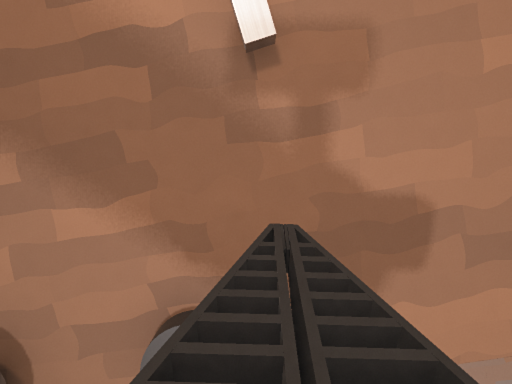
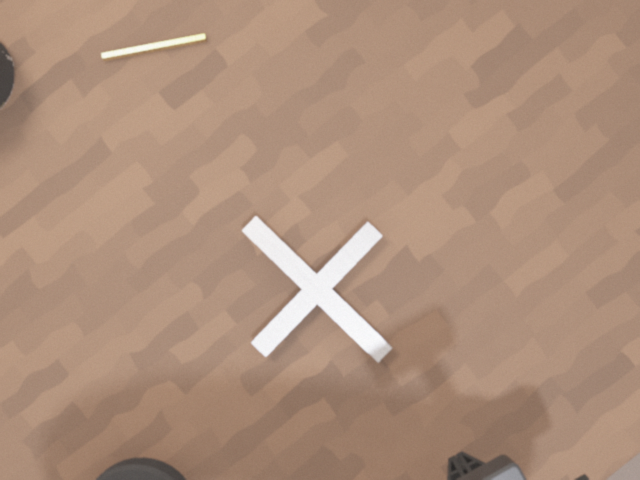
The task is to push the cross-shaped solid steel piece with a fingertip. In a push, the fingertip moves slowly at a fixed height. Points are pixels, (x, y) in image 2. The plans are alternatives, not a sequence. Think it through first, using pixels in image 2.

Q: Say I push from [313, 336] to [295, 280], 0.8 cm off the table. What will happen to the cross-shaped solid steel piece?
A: Center of mass: [316, 288]
Looking along the push, its line passes 1.4 cm left of the center of mass.
Pushing on the left turns it clockwise.
Answer: It slides, and turns clockwise by about 25° (seen from above).

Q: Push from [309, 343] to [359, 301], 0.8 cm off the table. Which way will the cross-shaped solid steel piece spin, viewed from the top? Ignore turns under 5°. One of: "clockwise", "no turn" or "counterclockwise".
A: Center of mass: [316, 288]
Looking along the push, its line passes 2.8 cm right of the center of mass.
Pushing on the right turns it counterclockwise.
Answer: counterclockwise

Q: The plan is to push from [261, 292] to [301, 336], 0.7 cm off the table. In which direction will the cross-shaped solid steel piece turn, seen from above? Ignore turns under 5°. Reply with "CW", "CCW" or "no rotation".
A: Center of mass: [316, 288]
Looking along the push, its line passes 3.4 cm right of the center of mass.
Pushing on the right turns it counterclockwise.
Answer: CCW

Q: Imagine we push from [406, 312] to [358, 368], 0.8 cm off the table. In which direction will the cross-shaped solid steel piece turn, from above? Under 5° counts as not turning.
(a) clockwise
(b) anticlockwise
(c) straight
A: Center of mass: [316, 288]
Looking along the push, its line passes 6.4 cm left of the center of mass.
Pushing on the left turns it clockwise.
Answer: a

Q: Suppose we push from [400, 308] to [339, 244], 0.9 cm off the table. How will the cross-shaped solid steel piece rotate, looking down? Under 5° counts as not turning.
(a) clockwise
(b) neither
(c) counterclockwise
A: Center of mass: [316, 288]
Looking along the push, its line passes 3.6 cm right of the center of mass.
Pushing on the right turns it counterclockwise.
Answer: c
